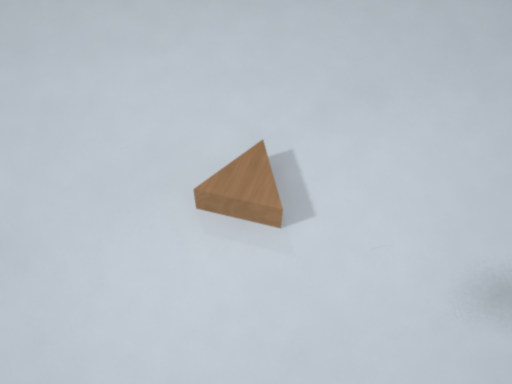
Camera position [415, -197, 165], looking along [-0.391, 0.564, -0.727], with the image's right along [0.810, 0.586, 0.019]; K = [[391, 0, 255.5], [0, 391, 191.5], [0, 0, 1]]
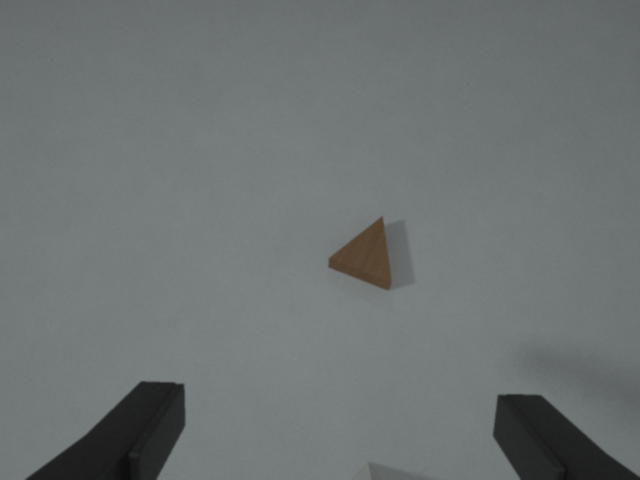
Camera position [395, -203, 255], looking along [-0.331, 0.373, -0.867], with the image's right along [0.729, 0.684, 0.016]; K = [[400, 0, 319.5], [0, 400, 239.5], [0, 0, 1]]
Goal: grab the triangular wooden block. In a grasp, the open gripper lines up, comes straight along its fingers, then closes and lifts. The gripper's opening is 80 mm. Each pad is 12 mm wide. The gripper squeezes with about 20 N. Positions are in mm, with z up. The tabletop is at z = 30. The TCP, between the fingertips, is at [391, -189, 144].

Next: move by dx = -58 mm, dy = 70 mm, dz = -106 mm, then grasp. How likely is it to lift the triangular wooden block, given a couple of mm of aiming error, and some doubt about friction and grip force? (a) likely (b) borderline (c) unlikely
b
